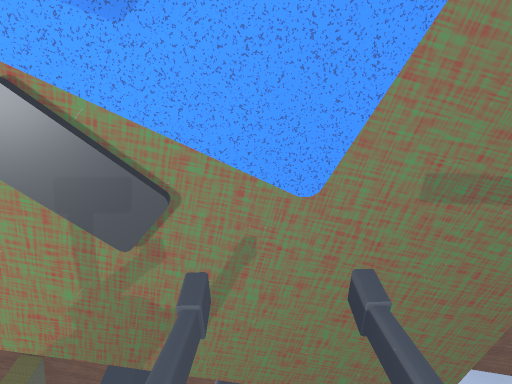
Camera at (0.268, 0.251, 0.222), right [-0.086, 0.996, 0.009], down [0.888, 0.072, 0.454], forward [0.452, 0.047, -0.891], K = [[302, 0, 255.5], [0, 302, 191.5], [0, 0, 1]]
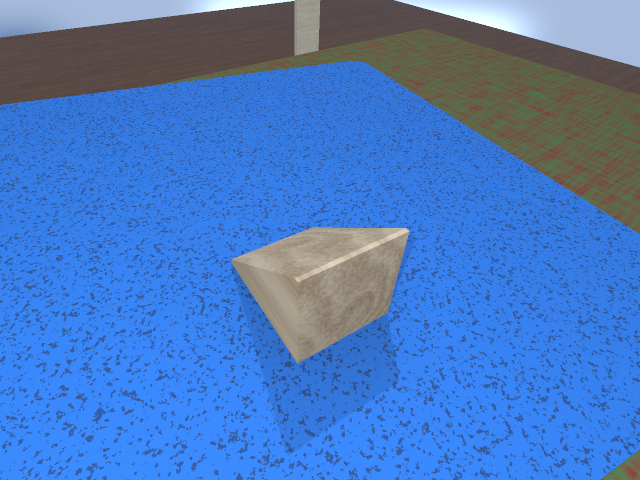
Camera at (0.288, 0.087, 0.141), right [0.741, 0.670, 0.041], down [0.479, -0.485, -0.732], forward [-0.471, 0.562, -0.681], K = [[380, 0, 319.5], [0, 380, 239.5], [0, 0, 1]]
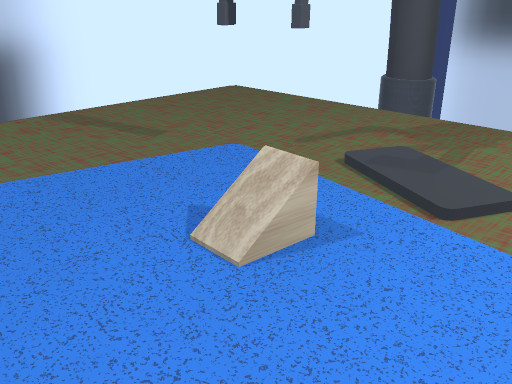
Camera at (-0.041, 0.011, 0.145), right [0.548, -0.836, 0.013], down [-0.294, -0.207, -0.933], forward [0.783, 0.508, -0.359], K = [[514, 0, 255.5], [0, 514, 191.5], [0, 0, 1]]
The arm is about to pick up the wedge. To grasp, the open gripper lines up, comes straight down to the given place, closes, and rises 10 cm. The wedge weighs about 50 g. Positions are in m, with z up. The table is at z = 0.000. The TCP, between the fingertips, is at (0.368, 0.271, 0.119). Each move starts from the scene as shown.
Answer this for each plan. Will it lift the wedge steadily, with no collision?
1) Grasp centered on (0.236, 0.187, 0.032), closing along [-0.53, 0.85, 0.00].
No
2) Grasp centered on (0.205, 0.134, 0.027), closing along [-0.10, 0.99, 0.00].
No
